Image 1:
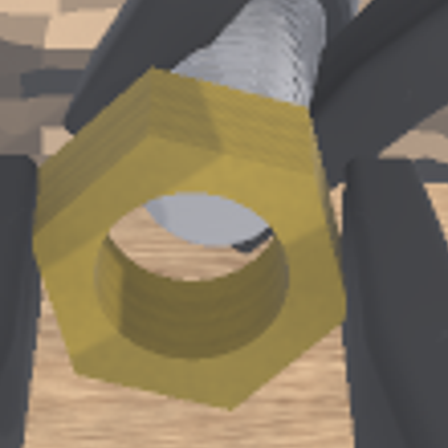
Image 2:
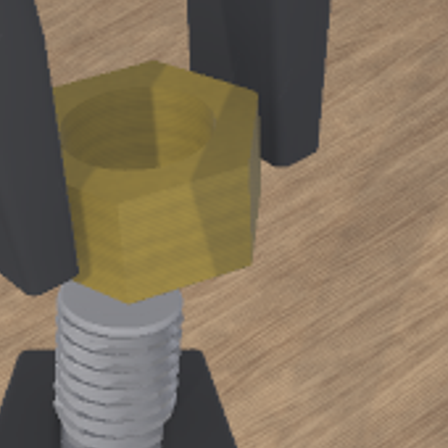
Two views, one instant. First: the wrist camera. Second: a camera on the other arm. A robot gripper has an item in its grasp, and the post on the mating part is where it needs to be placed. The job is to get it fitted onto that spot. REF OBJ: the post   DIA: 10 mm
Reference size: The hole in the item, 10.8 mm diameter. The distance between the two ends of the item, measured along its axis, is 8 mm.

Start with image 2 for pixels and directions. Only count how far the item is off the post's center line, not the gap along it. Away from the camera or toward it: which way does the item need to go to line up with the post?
away

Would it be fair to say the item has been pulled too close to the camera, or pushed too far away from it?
pulled

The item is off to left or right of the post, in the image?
Right

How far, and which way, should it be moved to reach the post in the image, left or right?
1.6 mm left

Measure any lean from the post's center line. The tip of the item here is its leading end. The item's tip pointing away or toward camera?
away

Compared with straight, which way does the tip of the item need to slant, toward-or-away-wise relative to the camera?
Toward the camera

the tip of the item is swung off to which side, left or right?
right

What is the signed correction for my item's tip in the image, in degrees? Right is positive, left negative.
-7°
